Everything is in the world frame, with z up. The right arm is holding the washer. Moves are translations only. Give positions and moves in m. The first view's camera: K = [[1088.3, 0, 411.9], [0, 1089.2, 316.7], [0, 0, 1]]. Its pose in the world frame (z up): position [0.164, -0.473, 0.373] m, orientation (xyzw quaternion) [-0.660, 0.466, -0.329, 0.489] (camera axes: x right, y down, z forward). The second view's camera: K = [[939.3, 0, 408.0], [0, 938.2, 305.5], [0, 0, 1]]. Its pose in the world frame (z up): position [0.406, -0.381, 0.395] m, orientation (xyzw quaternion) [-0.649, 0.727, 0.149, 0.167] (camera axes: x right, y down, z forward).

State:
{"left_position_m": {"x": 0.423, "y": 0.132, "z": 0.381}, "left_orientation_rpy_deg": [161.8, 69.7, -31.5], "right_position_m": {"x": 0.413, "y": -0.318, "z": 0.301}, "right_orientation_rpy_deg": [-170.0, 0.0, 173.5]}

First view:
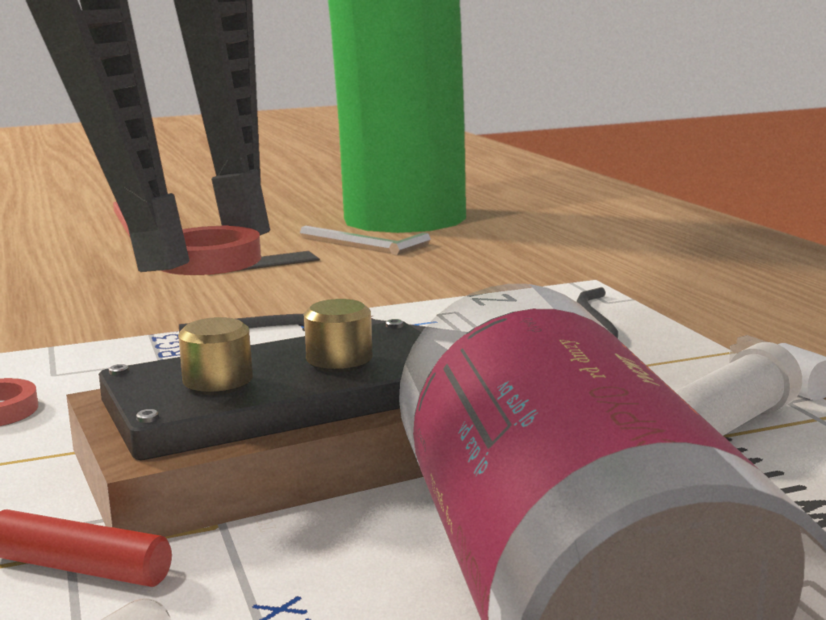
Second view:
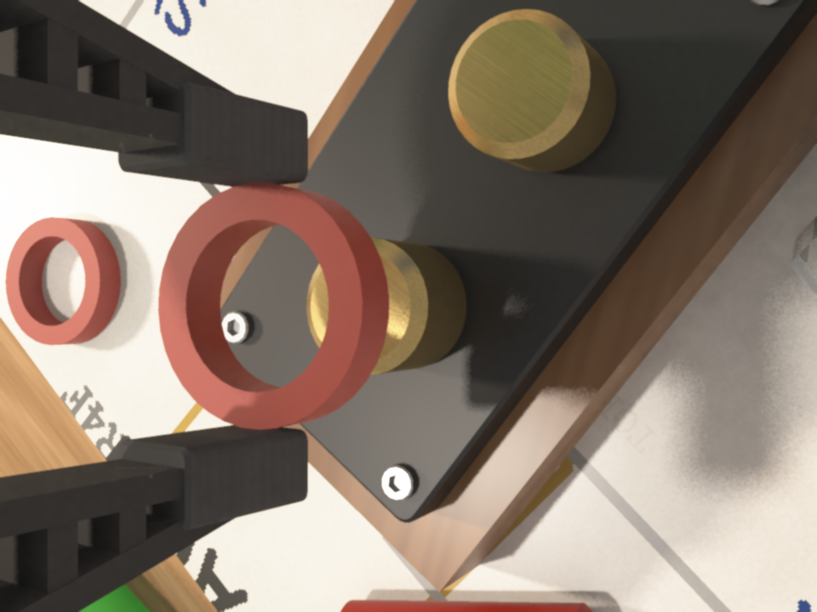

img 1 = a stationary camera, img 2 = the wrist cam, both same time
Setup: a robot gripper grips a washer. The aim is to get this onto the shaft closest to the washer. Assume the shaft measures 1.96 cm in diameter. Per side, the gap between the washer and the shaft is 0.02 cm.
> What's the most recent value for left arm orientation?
[161.8, 69.7, -31.5]

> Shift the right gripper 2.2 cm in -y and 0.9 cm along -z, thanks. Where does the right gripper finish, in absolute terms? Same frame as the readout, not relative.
{"x": 0.413, "y": -0.340, "z": 0.292}

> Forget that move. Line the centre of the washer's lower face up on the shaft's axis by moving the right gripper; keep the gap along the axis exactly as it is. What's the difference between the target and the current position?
{"x": 0.000, "y": 0.000, "z": 0.000}
